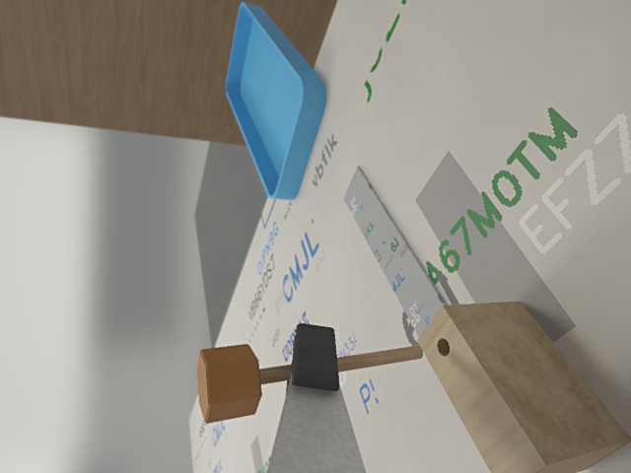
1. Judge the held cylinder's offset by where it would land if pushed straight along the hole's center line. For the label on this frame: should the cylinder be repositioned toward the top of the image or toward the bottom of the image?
Top
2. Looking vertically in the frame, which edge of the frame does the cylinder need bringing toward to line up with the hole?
The top edge
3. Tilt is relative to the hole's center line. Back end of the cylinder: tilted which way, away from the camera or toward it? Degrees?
Away from the camera, 1.7°
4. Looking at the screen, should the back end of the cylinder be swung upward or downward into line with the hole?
upward
